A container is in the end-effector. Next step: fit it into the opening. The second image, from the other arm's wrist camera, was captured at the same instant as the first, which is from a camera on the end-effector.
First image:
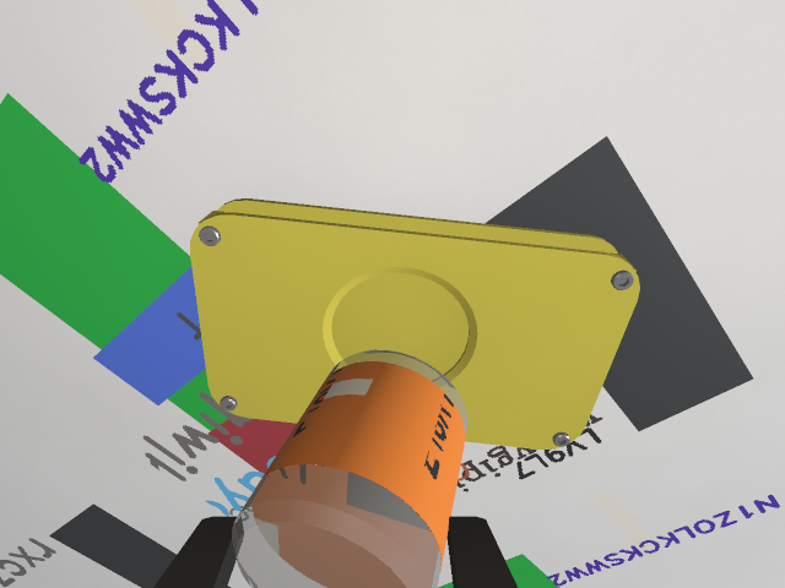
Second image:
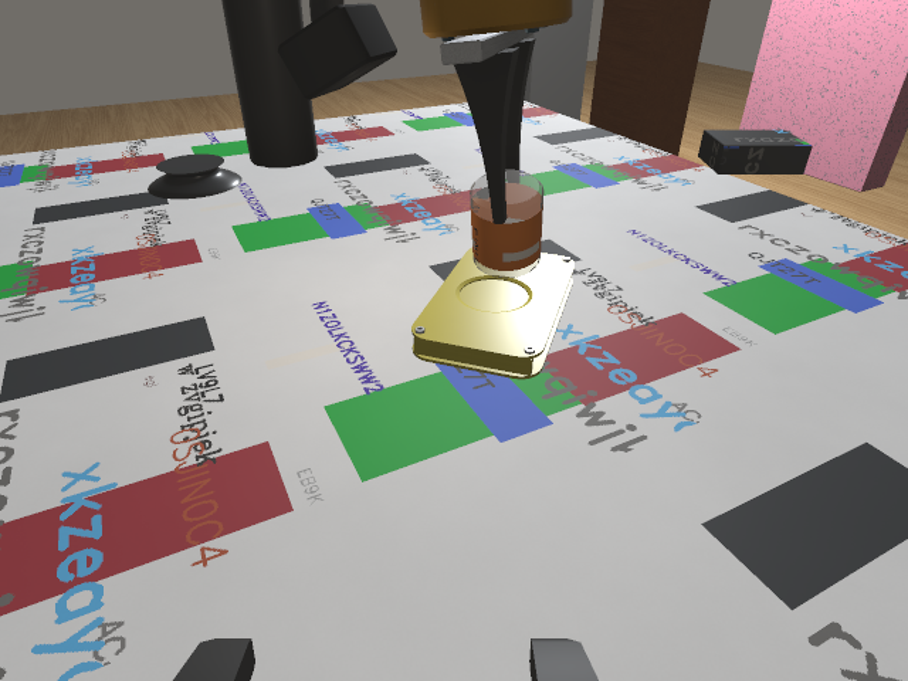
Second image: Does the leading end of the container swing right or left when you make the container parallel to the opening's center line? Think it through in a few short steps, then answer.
Leading end at (506, 259)
30 mm back along its center line: (506, 206)
If it were straight, that would be at (509, 200)
The difference has a component of 2.9 px left
At about 2.21 px/mm, that's 2.9 / 2.21 = 1.3 mm
Its rear end leans asin(1.3 / 30) = 2° that way, so its leading end points right
=> left
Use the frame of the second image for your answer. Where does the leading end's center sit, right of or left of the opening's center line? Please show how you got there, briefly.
Leading end at (506, 259), opening at (493, 292)
Gap along the axis ≈ 19.1 mm
Pushed straight in, it lands at (504, 294)
Its miss has a component of 10.8 px right
Scale that way ≈ 1.98 px/mm
Offset = 10.8 / 1.98 = 5.5 mm
=> right
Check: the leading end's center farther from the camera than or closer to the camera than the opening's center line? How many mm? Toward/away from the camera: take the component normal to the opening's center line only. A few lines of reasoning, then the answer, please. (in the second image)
The second image: leading end at (506, 259), opening at (493, 292)
The first image: leading end at (395, 405), opening at (399, 336)
Let g be the gap along the axis, d the offset away from the second image's camera, and s the offset to the right in the second image
s ≈ 5.4 mm
In the second image it looks 16.3 mm out along the axis: 0.88 g + 0.48 d = 16.3
In the first image it looks 0.3 mm across the axis (right is positive): 0.98 d + 0.2 s = 0.3
Solving: g = 19.0 mm, d = -0.8 mm
=> closer, 0.8 mm
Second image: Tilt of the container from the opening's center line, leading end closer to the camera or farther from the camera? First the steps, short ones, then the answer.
If it were straight, the container would be seen about 64° from end-on
It's seen about 52° from end-on
Its rear end leans 64 - 52 = 12° closer to the camera, so its leading end points farther from the camera
=> farther
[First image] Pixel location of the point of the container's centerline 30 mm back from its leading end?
(347, 525)
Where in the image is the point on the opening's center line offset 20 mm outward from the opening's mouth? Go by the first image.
(395, 389)
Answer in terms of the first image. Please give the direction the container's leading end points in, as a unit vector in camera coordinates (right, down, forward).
[0.27, -0.46, 0.85]
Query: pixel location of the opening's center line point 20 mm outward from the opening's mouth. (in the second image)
(495, 256)
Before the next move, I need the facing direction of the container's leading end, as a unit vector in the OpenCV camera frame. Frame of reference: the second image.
[0.06, 0.69, 0.72]
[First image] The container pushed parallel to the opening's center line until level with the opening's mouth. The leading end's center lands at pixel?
(399, 354)
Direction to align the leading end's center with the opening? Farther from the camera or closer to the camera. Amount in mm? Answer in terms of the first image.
closer, 5.5 mm
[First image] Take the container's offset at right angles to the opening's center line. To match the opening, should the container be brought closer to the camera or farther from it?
Closer
